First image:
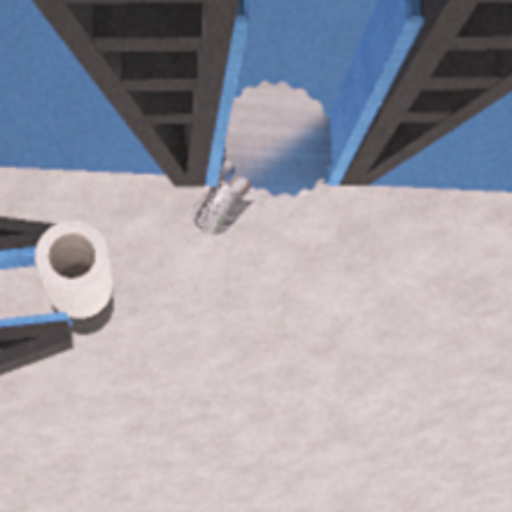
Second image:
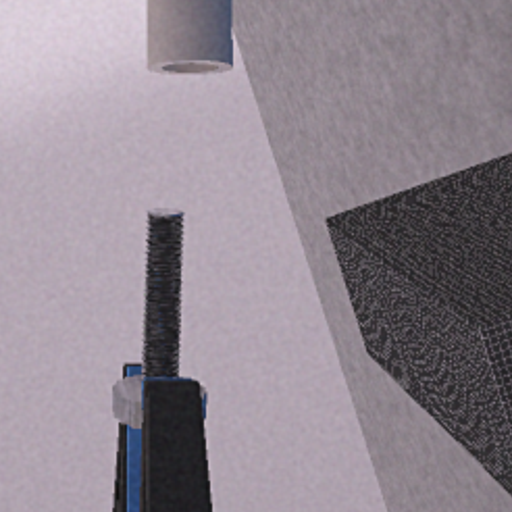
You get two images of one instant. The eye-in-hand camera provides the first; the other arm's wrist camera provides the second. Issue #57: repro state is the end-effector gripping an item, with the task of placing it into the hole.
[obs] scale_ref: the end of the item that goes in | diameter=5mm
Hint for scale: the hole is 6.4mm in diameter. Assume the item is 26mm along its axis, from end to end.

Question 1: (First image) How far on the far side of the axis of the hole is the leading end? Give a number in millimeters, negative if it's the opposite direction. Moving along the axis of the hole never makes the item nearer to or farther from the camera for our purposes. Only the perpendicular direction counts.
0.3
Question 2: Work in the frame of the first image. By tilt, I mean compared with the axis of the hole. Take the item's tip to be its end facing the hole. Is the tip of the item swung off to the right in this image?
No.
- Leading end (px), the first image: (211, 216)
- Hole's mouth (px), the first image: (72, 255)
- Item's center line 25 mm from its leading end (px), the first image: (275, 142)
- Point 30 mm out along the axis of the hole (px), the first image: (54, 181)
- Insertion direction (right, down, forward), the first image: [-0.02, 0.22, 0.97]
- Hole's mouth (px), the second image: (190, 68)
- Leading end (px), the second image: (165, 211)
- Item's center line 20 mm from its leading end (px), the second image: (160, 367)
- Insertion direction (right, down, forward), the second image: [0.01, -0.98, 0.18]
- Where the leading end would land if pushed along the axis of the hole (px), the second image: (164, 91)
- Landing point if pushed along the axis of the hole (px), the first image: (204, 251)
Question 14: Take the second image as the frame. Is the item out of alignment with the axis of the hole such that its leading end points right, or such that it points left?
Right
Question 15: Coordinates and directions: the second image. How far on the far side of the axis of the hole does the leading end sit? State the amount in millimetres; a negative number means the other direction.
17.4
